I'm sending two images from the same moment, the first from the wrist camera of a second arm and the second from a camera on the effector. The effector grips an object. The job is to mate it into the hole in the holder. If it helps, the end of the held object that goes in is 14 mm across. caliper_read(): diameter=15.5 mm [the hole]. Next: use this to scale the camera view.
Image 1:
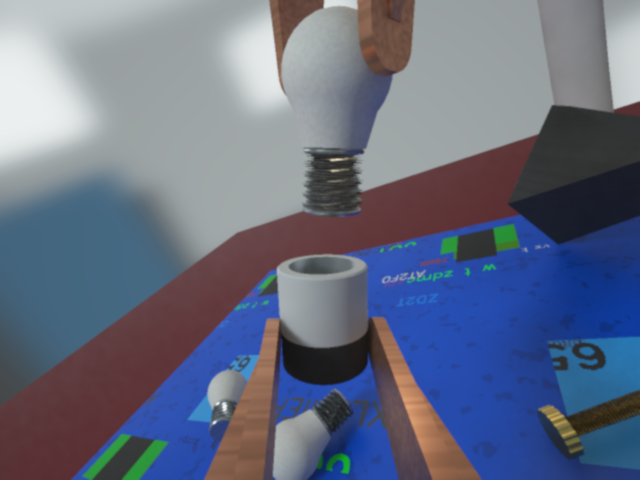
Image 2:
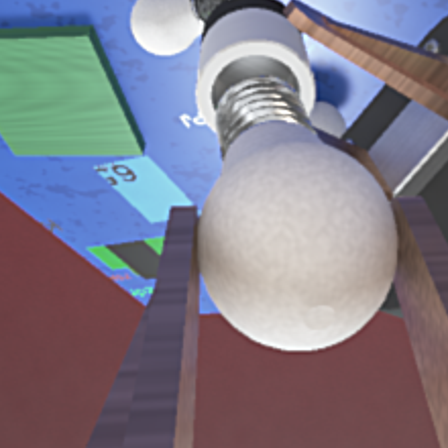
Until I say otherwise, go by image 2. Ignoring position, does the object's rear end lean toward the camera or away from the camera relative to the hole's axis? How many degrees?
away, 1 degree

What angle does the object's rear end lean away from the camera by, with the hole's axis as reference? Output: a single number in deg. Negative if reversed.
1

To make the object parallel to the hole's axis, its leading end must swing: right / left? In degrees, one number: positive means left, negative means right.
-6

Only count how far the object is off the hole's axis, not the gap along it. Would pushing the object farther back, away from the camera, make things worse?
No

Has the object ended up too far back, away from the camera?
No
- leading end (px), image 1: [331, 211]
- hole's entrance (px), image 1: [321, 264]
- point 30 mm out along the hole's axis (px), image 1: [317, 128]
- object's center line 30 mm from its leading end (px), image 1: [337, 67]
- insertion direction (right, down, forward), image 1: [0.03, 0.98, 0.19]
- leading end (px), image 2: [258, 113]
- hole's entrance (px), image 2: [256, 95]
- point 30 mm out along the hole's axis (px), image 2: [264, 204]
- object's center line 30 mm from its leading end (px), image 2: [298, 248]
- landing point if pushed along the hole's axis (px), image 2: [256, 78]
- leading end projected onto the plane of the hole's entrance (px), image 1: [332, 262]
